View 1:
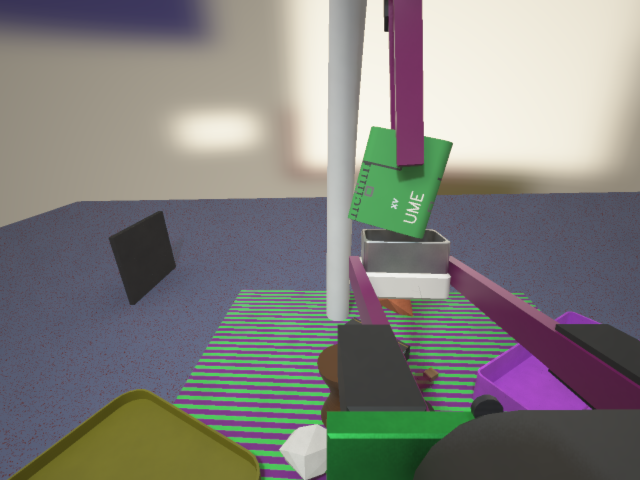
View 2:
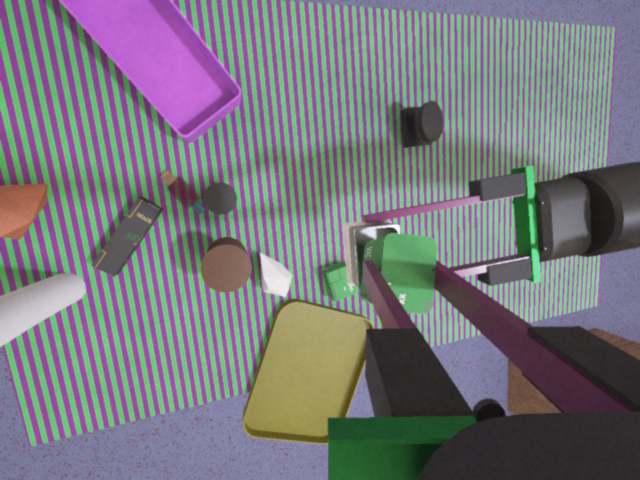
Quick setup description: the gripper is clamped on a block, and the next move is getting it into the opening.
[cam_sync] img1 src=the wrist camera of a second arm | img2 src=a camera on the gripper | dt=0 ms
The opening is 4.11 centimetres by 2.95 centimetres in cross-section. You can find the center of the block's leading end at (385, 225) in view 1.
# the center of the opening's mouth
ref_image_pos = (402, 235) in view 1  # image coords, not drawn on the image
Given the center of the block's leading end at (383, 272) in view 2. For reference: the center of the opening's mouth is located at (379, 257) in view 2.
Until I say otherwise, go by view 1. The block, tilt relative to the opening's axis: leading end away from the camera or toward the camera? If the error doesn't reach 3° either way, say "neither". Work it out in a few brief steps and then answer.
If it were straight, the block would be seen about 79° from end-on
It's seen about 83° from end-on
Its tail end leans 83 - 79 = 4° away from the camera, so its leading end points toward the camera
Final answer: Toward
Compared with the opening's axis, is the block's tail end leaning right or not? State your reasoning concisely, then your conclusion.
Leading end at (385, 225)
30 mm back along its center line: (401, 171)
If it were straight, that would be at (388, 170)
The difference has a component of 13.2 px right
At about 1.93 px/mm, that's 13.2 / 1.93 = 6.8 mm
Its tail end leans asin(6.8 / 30) = 13° that way, so its leading end points left
Final answer: Yes
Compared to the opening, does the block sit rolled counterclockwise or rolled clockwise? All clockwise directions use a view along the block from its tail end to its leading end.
Clockwise
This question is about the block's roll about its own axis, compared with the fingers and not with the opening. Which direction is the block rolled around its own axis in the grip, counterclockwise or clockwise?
Clockwise
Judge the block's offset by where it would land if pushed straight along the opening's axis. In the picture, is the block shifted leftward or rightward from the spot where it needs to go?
It's shifted leftward.
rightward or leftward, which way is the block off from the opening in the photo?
leftward
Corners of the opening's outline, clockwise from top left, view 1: (363, 229), (433, 229), (448, 242), (366, 241)
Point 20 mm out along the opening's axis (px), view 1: (404, 199)
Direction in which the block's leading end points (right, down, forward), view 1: [-0.23, 0.95, 0.22]
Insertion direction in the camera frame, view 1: [0.01, 0.97, 0.24]
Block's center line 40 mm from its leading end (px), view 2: (403, 272)
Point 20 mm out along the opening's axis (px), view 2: (389, 263)
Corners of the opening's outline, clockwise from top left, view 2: (356, 230), (398, 225), (401, 284), (360, 289)
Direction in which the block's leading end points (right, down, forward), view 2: [-0.07, 0.10, 0.99]
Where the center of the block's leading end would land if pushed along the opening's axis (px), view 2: (380, 271)
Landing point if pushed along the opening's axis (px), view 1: (385, 235)
